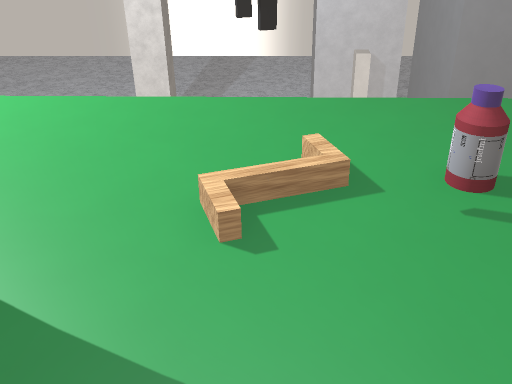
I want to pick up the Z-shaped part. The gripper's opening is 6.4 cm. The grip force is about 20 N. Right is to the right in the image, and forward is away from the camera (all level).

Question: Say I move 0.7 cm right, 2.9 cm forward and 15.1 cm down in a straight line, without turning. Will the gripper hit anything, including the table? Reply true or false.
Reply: true
